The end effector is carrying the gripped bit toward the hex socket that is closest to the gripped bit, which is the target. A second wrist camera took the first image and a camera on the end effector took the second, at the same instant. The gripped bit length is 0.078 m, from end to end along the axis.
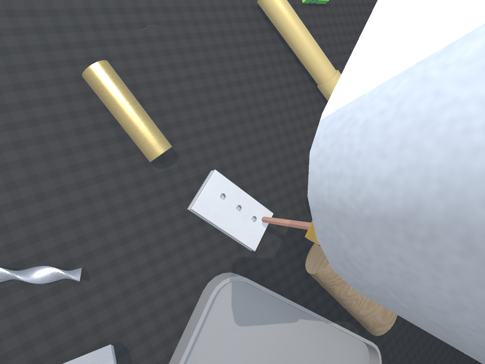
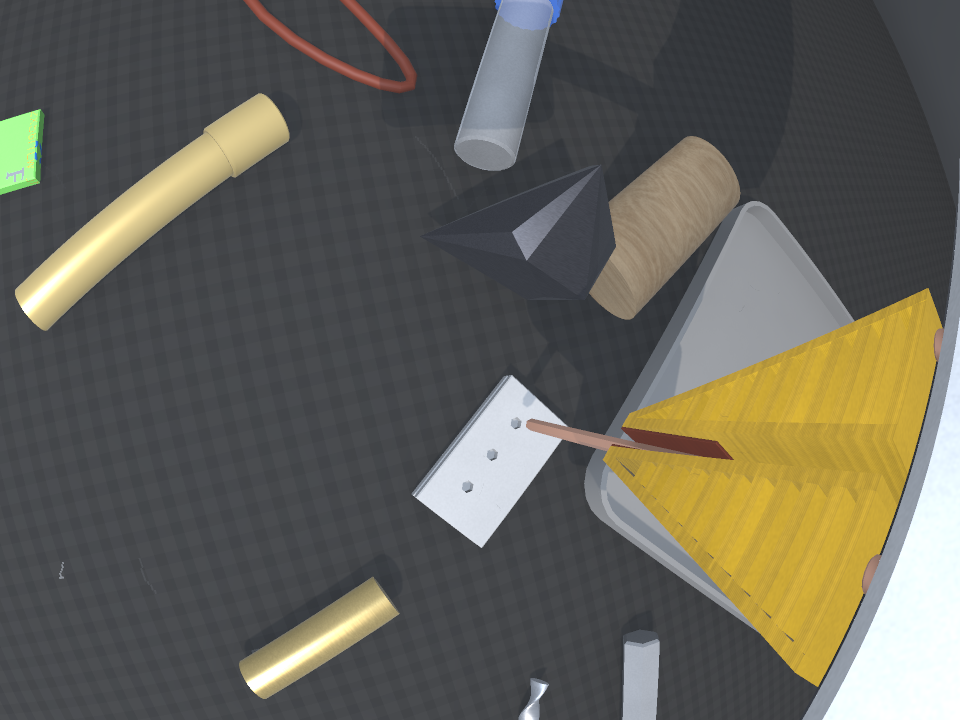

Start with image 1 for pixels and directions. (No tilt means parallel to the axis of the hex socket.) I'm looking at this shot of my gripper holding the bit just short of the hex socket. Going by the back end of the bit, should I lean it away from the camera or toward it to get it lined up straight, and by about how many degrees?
Away from the camera, 5°
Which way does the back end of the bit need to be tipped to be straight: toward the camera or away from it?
The back end needs to be tipped away from the camera.
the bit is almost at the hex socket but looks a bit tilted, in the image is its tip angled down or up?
its tip is angled up.
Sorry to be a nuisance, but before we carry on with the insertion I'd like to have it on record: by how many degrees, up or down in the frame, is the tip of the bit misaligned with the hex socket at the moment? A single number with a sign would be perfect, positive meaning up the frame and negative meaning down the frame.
+3°
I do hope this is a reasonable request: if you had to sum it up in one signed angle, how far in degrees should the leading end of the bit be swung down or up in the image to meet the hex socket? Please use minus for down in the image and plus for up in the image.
-3°
